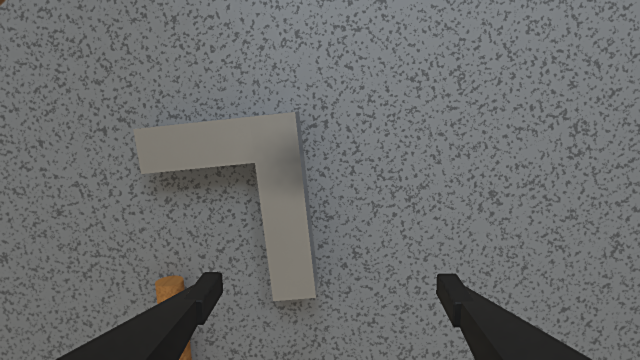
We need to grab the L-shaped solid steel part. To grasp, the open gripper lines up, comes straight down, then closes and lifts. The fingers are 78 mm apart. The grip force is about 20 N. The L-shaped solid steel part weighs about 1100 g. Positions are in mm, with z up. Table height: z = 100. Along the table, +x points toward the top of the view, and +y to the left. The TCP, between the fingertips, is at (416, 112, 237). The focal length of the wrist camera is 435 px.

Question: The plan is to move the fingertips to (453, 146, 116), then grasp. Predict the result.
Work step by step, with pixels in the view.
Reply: Open fingertips: (217, 147) and (340, 146)
Their height above the table: 16 mm
Way in: a finger hits the L-shaped solid steel part at (200, 143).
Answer: A finger hits the L-shaped solid steel part on the way in.

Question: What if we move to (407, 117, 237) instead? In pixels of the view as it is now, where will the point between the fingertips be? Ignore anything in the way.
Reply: (313, 304)

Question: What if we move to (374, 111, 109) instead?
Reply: (333, 263)

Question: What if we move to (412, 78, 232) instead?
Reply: (417, 289)

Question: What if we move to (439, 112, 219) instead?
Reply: (329, 208)
